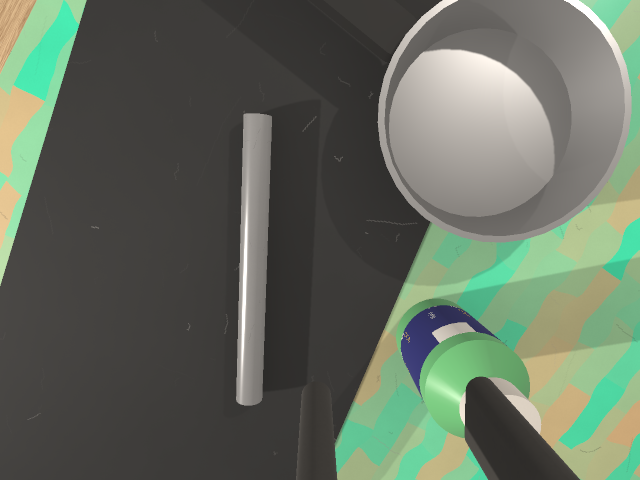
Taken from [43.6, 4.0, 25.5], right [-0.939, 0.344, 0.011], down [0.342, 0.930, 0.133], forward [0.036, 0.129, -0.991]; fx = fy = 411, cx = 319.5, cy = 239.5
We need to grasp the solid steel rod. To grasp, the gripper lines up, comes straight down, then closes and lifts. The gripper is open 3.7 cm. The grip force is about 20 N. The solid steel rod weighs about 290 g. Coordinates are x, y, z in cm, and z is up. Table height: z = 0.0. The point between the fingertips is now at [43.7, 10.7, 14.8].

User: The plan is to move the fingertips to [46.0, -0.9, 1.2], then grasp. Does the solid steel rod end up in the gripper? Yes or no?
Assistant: No

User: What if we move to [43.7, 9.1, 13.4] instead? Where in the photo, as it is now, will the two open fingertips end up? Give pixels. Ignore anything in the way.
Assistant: [308, 344] and [428, 340]

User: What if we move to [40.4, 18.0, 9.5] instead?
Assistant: [456, 472] and [543, 469]

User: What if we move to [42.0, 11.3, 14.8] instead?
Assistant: [392, 414] and [525, 410]

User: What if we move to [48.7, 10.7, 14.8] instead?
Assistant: [161, 476] and [293, 472]

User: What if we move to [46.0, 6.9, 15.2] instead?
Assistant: [197, 326] and [340, 322]

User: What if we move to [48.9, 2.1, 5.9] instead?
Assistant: [157, 185] and [236, 183]

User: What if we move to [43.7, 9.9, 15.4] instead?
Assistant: [321, 400] and [462, 395]
